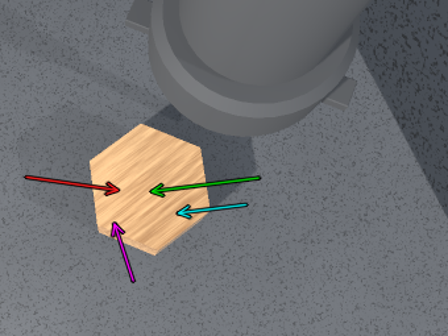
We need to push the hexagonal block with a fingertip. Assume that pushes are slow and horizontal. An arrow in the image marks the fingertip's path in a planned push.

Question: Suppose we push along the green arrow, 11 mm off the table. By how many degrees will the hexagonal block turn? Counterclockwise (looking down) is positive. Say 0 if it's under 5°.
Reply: 0
